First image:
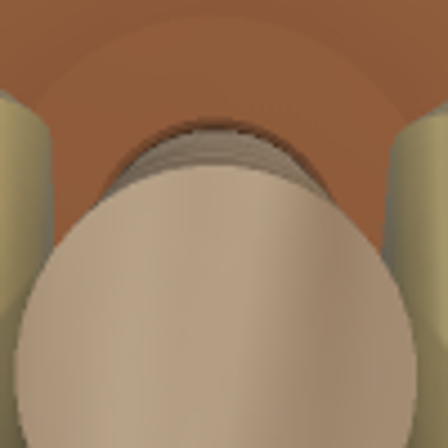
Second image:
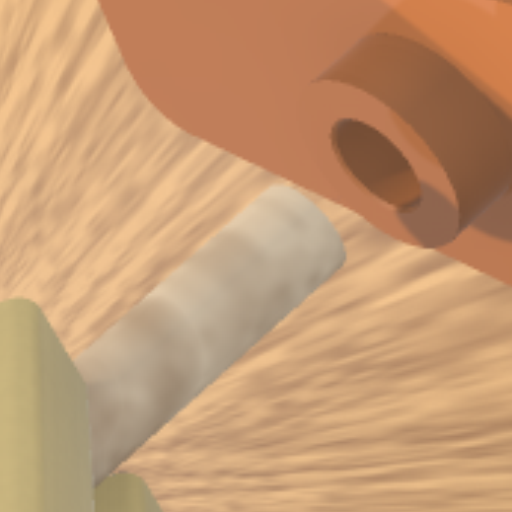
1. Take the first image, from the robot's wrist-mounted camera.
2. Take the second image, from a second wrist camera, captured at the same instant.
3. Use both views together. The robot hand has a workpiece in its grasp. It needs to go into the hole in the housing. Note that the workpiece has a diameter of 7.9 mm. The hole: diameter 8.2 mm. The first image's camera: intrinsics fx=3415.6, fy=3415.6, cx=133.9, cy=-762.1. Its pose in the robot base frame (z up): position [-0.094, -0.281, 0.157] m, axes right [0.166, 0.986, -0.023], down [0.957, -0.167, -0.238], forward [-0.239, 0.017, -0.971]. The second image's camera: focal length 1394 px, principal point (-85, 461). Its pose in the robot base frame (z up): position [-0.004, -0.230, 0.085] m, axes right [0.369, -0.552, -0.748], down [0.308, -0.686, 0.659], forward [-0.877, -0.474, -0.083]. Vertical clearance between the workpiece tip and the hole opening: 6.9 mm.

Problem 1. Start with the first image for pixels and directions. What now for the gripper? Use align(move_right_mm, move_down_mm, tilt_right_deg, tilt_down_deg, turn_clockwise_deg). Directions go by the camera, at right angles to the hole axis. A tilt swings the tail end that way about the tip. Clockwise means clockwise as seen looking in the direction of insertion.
align(0.0, 0.1, 0, 0, 0)
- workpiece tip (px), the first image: (215, 258)
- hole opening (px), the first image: (215, 252)
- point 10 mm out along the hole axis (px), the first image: (215, 268)
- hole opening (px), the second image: (375, 166)
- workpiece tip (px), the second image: (305, 226)
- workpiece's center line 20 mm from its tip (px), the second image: (104, 405)
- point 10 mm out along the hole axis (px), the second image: (276, 254)
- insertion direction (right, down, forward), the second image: [0.75, -0.66, 0.08]
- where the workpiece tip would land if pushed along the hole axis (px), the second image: (373, 165)
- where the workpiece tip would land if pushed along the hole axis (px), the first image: (215, 248)
